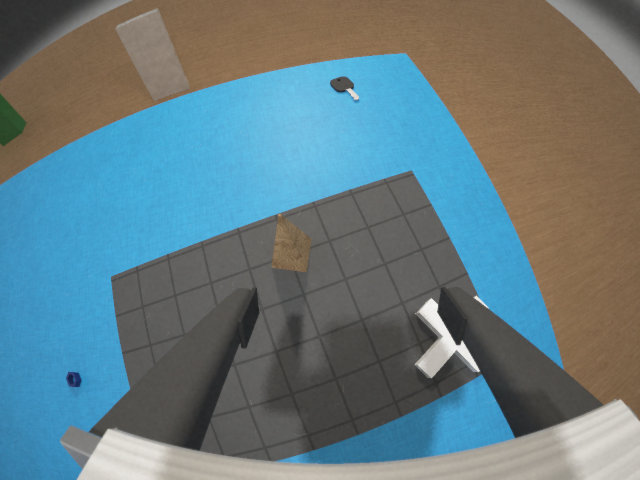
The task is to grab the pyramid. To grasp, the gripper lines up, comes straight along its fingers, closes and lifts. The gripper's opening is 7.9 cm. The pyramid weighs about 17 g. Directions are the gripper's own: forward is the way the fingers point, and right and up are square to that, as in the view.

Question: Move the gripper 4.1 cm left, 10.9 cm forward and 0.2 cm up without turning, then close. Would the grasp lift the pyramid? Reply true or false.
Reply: true

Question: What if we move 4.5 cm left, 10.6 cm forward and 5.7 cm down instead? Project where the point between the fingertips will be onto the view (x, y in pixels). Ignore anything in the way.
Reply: (284, 297)

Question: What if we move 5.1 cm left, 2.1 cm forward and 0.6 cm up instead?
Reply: (243, 267)

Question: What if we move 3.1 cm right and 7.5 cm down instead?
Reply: (398, 412)

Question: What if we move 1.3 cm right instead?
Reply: (380, 301)
